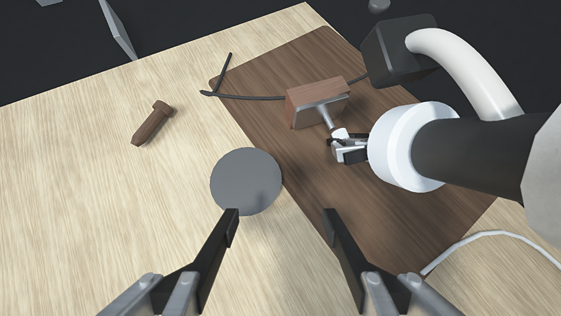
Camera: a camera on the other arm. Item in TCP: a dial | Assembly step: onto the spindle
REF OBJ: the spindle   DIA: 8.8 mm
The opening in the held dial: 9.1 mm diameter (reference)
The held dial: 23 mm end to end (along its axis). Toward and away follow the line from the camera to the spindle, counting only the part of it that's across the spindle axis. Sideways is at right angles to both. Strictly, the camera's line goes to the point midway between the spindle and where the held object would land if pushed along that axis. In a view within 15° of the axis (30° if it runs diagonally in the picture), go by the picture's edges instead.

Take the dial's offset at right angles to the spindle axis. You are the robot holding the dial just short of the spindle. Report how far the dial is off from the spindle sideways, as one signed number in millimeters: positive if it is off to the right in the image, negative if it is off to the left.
+5.1 mm
